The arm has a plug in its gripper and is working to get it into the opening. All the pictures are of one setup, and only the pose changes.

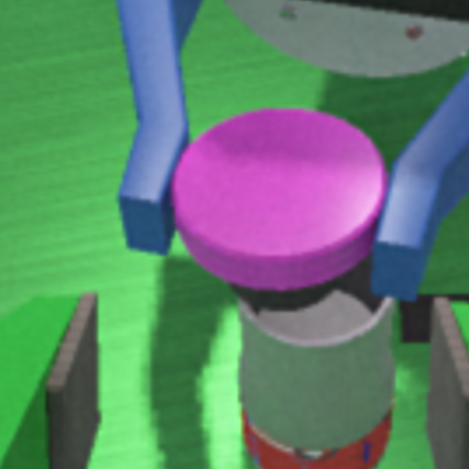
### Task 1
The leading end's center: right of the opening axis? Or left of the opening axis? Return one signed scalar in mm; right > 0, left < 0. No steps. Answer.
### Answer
-7

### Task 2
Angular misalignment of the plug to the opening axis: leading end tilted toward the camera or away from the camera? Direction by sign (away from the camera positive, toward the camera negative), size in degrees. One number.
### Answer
-4

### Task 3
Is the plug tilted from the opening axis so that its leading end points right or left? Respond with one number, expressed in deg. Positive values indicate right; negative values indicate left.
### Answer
1
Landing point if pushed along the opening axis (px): [284, 267]
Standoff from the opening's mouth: 2 mm

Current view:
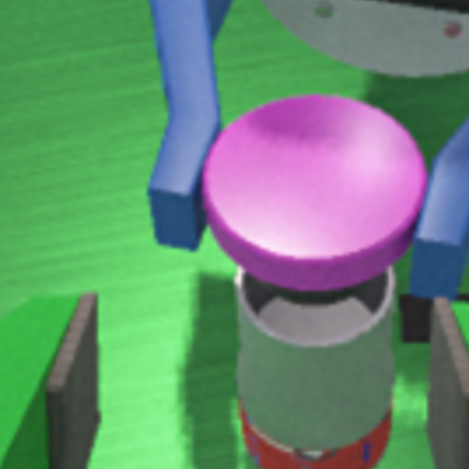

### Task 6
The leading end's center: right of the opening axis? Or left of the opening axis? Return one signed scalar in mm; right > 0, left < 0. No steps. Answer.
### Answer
0

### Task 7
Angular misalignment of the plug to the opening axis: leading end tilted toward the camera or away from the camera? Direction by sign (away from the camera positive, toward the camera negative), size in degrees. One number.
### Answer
0

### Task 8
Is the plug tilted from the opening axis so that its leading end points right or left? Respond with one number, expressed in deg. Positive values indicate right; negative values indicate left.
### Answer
0
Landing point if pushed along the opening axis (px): [314, 278]
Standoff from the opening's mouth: 9 mm

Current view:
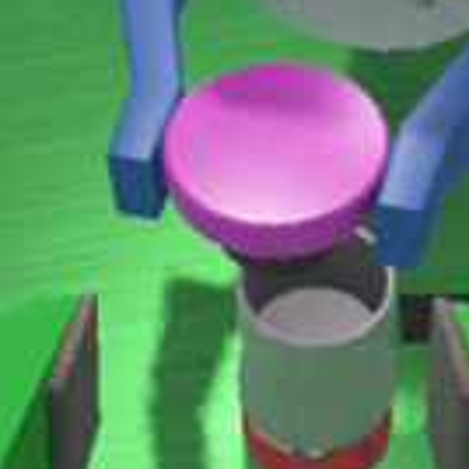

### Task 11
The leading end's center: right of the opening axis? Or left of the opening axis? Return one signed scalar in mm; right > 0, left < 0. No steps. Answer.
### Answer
-8

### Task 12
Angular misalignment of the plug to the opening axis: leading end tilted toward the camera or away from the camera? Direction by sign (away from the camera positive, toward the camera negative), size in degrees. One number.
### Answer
0

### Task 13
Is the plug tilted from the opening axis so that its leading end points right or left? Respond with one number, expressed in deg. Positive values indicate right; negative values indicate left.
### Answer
0
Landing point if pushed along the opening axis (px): [281, 270]
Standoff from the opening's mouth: 17 mm

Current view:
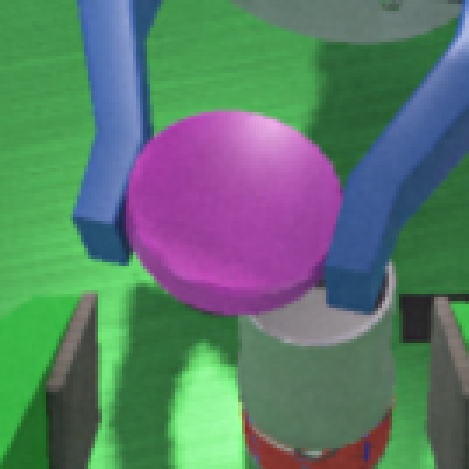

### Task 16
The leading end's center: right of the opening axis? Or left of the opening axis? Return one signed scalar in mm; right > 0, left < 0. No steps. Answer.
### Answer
-21

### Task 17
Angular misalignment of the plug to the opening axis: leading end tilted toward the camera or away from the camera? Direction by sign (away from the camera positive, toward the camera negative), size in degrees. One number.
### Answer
7

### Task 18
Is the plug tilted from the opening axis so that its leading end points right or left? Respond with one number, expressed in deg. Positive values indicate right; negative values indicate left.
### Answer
-11
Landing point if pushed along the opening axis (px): [221, 271]
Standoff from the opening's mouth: 3 mm

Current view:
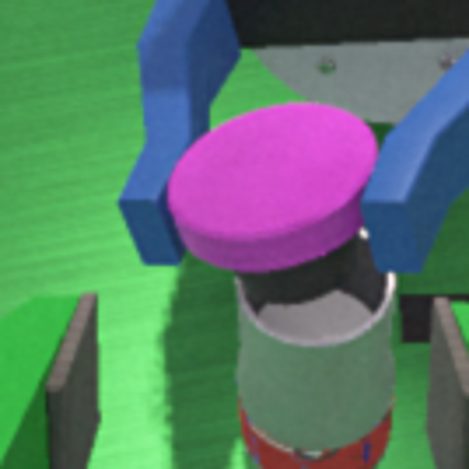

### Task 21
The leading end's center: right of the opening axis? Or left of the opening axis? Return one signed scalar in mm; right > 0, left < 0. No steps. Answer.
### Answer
-3

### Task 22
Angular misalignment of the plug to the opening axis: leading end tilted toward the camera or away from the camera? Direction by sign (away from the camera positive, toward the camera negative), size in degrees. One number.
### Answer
-12

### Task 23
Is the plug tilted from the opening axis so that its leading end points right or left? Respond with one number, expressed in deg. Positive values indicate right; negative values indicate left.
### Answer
12
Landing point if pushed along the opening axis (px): [300, 273]
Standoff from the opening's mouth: 4 mm
